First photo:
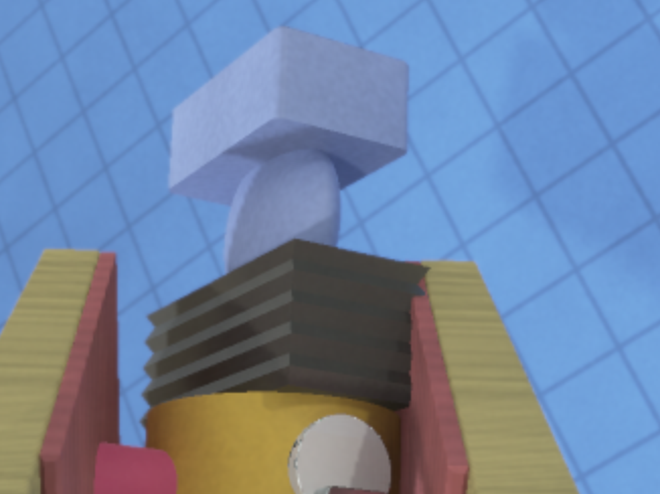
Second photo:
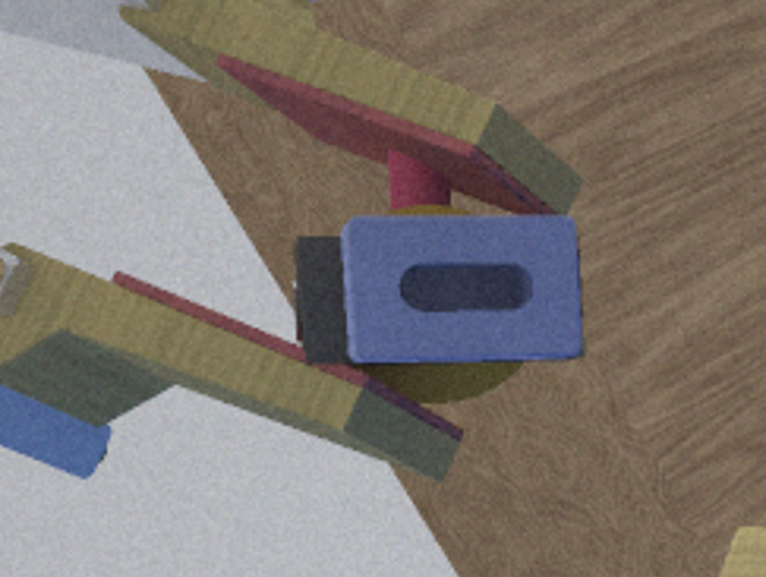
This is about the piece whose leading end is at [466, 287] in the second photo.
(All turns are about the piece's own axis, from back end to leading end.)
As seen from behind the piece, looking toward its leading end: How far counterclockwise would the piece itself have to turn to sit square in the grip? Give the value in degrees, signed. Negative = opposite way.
+28
